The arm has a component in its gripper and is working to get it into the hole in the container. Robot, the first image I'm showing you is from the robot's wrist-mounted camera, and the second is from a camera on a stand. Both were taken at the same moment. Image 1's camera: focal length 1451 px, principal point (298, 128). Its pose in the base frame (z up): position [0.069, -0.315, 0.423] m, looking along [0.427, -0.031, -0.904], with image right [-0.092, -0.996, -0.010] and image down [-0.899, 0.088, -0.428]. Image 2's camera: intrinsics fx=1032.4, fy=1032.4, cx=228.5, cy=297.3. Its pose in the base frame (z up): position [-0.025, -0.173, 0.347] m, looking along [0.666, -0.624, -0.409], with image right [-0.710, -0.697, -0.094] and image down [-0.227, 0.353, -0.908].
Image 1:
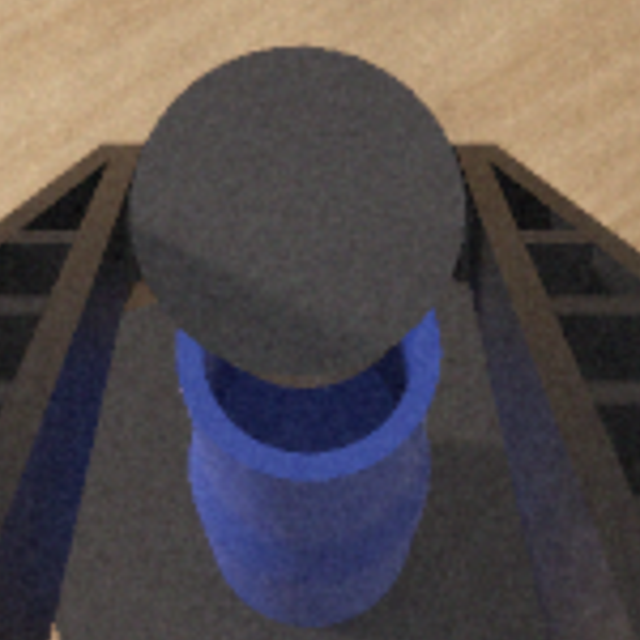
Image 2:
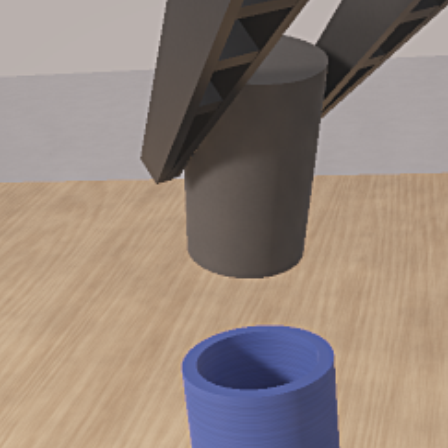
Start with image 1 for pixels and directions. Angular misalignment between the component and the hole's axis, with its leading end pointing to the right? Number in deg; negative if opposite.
0.7
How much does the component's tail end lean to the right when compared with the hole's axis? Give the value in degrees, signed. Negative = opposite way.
-0.7
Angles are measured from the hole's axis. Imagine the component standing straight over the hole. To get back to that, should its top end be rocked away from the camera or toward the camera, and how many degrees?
Away from the camera, 11.6 degrees.
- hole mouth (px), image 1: (308, 347)
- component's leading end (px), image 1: (304, 275)
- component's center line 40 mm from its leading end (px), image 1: (297, 213)
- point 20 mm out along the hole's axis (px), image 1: (307, 298)
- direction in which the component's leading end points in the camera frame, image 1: [0.02, 0.24, 0.97]
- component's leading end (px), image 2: (245, 247)
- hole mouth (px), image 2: (257, 359)
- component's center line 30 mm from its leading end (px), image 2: (251, 119)
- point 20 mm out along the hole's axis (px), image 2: (250, 279)
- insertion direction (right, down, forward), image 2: [0.09, 0.91, 0.41]
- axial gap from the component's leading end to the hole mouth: 27.6 mm
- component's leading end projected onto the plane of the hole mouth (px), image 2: (256, 359)
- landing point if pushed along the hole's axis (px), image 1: (305, 345)
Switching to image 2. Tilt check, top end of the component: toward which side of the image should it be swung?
Left
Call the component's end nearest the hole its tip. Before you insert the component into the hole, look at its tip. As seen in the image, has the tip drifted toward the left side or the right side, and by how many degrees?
The left side, 6.8 degrees
